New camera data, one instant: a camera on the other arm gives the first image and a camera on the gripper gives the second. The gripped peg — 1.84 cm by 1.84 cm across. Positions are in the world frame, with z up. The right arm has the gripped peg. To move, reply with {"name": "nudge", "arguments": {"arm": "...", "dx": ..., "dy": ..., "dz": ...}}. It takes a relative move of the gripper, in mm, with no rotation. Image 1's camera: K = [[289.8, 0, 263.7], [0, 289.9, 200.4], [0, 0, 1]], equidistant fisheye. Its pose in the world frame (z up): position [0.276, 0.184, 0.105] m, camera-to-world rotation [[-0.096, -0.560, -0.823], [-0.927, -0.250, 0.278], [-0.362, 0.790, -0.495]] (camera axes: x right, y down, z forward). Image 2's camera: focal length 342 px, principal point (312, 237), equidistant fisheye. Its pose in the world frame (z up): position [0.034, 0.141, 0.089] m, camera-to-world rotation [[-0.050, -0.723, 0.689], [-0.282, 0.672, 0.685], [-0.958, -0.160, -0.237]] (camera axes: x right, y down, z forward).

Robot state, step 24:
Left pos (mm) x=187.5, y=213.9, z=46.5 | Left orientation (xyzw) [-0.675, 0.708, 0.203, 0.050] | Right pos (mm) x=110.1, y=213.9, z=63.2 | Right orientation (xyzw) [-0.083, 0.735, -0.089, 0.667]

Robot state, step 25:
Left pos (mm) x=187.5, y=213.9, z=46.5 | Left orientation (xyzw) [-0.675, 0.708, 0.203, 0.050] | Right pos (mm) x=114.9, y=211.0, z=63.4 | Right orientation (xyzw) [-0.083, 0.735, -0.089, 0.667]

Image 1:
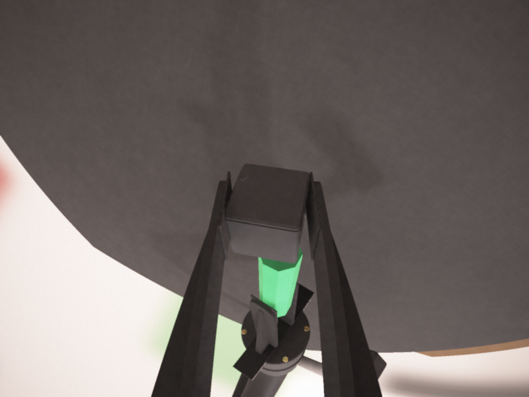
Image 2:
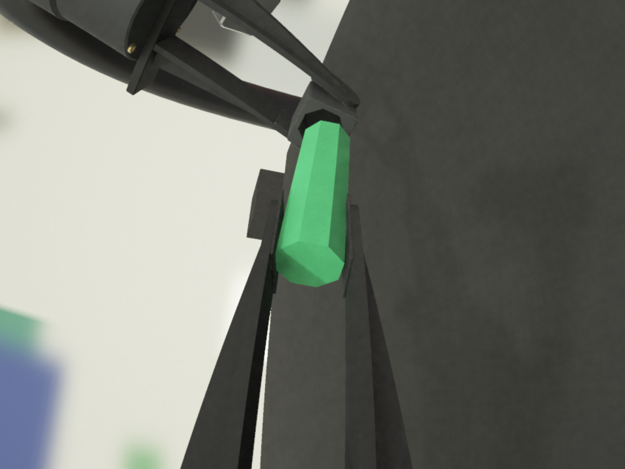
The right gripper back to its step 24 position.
{"name": "nudge", "arguments": {"arm": "right", "dx": -4.8, "dy": 2.9, "dz": -0.2}}
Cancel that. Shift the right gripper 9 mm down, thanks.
{"name": "nudge", "arguments": {"arm": "right", "dx": 0.0, "dy": 0.0, "dz": -9.0}}
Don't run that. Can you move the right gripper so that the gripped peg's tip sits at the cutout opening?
{"name": "nudge", "arguments": {"arm": "right", "dx": 16.7, "dy": 3.7, "dz": -0.5}}
